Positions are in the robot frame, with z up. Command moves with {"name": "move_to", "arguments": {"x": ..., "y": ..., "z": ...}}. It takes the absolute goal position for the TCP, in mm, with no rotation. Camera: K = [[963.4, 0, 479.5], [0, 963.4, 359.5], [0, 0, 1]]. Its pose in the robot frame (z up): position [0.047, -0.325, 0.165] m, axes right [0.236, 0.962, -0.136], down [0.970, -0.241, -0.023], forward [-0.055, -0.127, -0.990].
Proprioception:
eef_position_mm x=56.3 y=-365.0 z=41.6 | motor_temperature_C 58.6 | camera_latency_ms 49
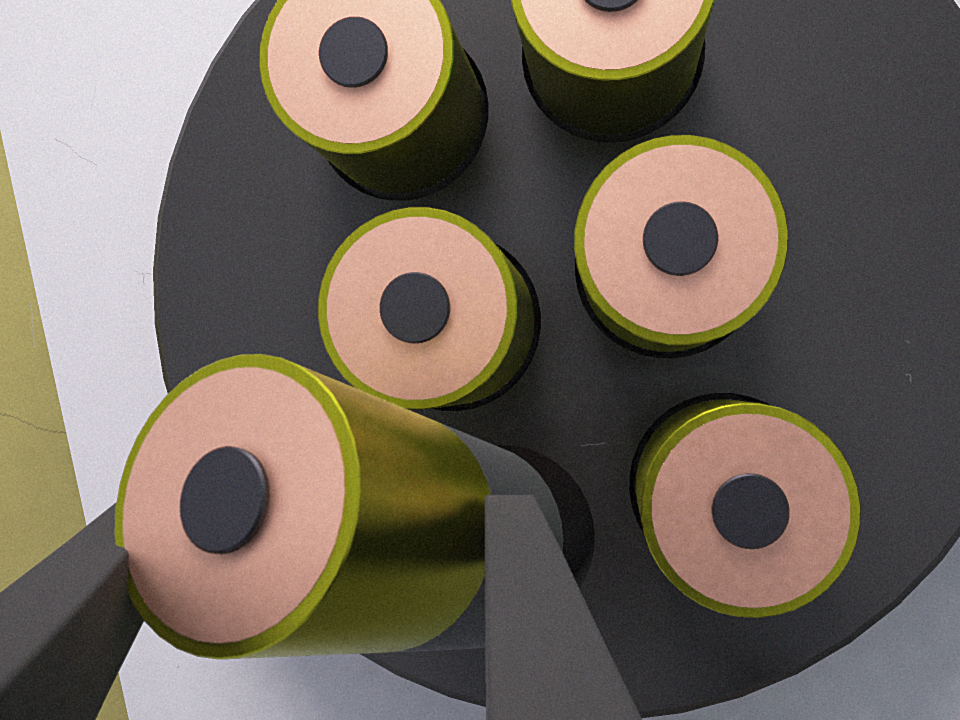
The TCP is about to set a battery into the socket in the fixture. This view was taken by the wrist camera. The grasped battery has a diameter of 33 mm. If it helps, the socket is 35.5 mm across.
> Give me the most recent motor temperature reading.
58.6 C
